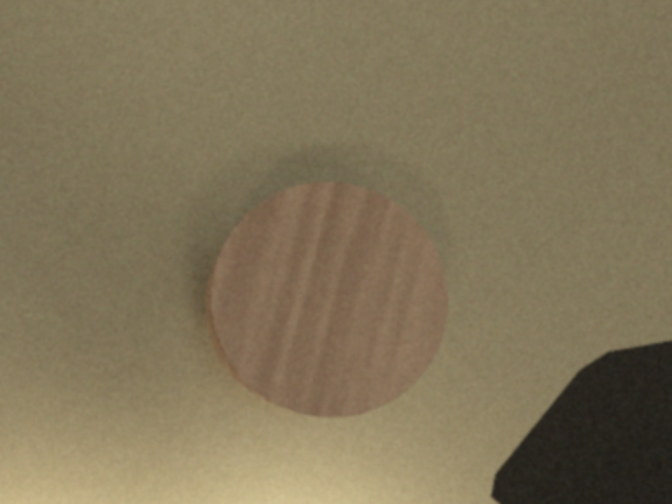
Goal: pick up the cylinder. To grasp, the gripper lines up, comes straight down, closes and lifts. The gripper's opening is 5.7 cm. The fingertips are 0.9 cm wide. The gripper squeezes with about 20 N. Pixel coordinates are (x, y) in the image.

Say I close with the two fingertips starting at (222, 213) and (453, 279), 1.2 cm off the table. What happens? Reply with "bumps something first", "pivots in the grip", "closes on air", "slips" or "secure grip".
secure grip
